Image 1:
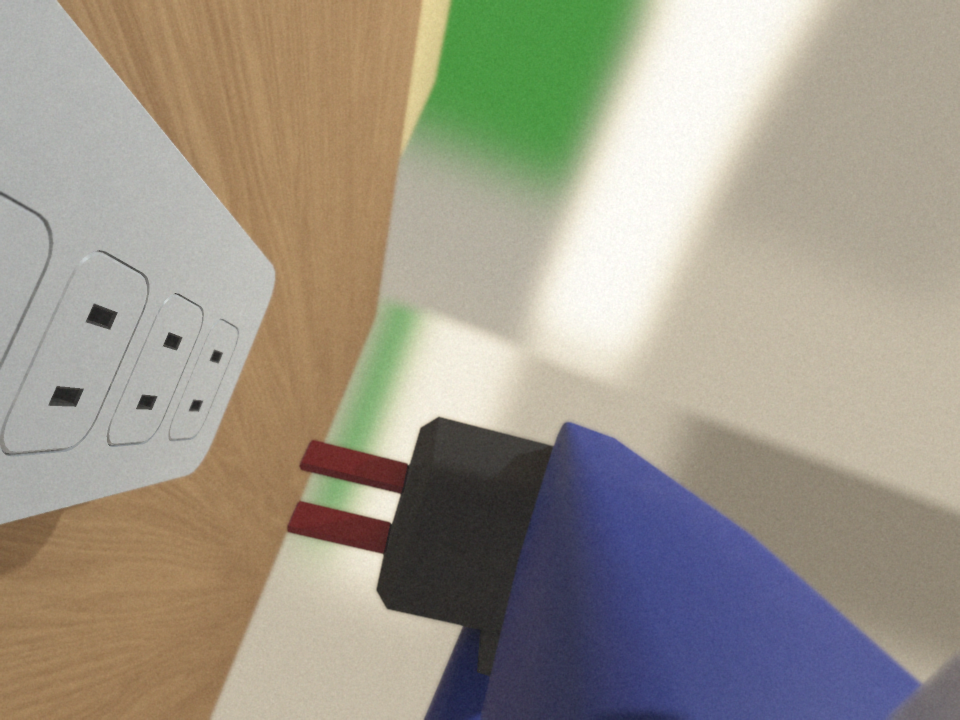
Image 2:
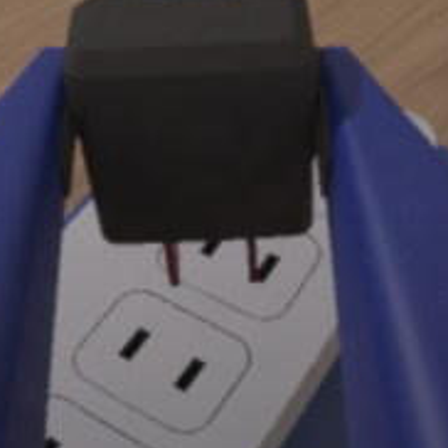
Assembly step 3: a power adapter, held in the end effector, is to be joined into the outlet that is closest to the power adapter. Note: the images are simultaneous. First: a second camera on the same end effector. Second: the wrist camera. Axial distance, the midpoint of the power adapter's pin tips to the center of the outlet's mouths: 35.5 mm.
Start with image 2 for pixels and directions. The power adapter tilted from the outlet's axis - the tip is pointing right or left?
Right

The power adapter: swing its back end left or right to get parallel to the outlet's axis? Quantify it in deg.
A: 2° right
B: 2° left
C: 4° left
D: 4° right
D

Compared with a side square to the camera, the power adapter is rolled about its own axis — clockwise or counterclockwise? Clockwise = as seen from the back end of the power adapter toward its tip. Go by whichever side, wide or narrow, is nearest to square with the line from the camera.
Clockwise

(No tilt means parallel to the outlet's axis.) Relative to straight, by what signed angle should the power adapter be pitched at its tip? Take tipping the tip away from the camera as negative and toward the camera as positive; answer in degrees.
-3°

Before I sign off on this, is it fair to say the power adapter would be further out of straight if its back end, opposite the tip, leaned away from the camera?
Yes

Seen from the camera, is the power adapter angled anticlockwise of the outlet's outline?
Yes

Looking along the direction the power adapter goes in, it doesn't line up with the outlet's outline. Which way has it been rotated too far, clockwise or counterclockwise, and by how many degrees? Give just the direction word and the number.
counterclockwise 32

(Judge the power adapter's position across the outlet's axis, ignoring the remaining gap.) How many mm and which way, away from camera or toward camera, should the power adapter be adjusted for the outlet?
1 mm away from the camera.

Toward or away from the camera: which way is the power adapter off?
Toward the camera
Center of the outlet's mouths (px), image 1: (84, 356)
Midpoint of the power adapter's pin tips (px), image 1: (297, 485)
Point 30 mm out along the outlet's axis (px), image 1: (279, 423)
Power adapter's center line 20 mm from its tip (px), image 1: (419, 514)
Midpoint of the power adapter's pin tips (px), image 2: (214, 270)
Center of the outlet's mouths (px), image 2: (161, 359)
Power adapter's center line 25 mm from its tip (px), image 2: (203, 174)
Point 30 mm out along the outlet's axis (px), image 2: (156, 284)
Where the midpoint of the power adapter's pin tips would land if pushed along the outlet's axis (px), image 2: (212, 362)
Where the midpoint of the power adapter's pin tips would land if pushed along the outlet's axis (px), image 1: (76, 410)
